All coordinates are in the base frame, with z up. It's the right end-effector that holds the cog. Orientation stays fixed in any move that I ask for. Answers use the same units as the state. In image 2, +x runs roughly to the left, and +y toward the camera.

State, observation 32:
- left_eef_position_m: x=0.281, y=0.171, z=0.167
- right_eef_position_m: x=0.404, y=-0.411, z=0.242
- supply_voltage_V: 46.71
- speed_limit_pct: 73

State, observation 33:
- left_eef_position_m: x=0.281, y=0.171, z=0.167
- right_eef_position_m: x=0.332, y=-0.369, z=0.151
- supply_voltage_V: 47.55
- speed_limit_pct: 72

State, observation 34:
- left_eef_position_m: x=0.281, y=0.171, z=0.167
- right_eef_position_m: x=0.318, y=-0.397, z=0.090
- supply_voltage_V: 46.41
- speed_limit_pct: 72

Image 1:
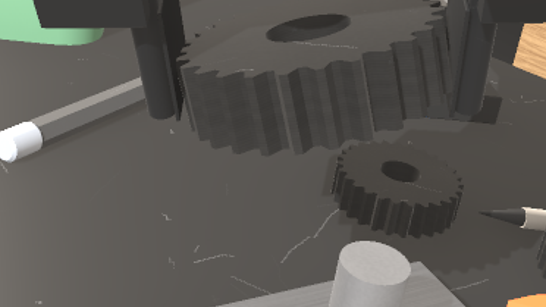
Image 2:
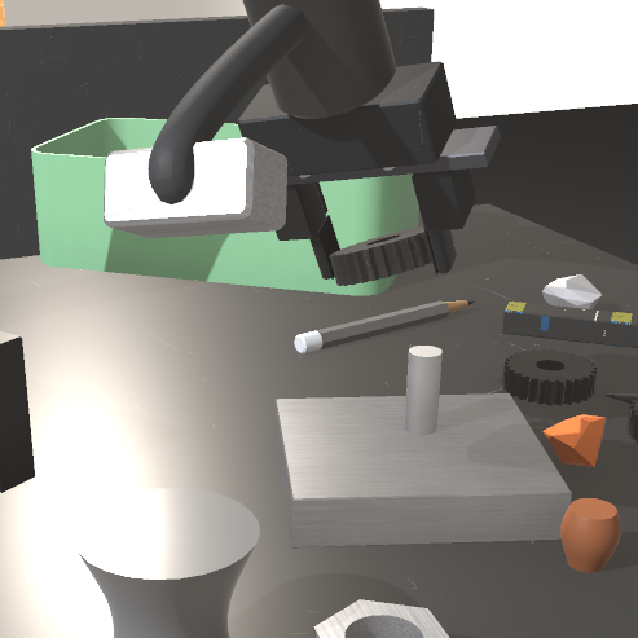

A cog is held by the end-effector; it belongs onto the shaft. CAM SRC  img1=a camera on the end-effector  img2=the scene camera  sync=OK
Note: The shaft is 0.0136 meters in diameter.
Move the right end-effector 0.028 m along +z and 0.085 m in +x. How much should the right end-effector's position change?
x=0.085, y=0.000, z=0.028
